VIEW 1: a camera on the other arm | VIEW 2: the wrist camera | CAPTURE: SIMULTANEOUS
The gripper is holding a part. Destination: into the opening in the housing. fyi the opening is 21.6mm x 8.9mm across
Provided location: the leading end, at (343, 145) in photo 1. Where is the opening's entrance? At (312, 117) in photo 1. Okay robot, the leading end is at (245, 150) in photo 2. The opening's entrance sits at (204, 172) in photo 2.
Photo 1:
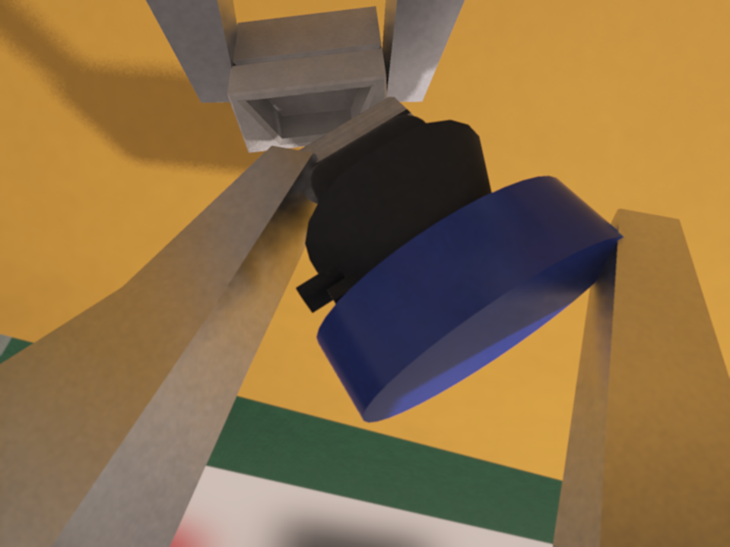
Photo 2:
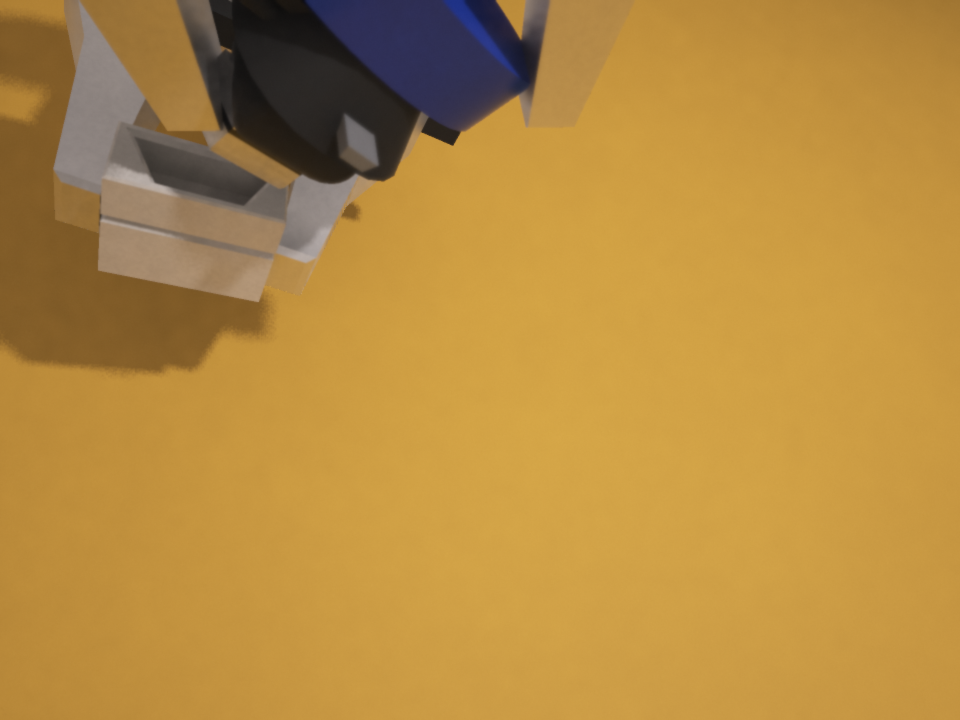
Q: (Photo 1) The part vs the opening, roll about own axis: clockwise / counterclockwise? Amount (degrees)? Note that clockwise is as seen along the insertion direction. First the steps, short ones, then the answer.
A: Across its leading end, its midline runs from (293, 174) to (391, 116)
Matched to the opening, that would run from (291, 169) to (392, 122)
So it's rolled about 8° counterclockwise
Answer: counterclockwise, 8°

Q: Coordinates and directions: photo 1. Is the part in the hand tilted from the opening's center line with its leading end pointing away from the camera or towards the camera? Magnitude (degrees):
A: away, 3°
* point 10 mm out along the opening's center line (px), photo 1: (313, 157)
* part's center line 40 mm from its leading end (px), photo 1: (492, 323)
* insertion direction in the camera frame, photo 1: [-0.06, -0.82, 0.56]
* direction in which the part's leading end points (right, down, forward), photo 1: [-0.50, -0.70, 0.51]
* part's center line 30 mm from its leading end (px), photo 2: (387, 30)
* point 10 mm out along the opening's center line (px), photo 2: (214, 123)
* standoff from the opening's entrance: 7.2 mm
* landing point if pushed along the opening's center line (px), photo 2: (236, 183)
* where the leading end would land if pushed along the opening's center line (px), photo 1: (341, 117)

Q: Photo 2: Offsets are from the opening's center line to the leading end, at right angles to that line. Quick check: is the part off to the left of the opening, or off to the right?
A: It's off to the right.

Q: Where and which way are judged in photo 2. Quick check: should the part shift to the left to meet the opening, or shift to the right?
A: It should shift to the left.
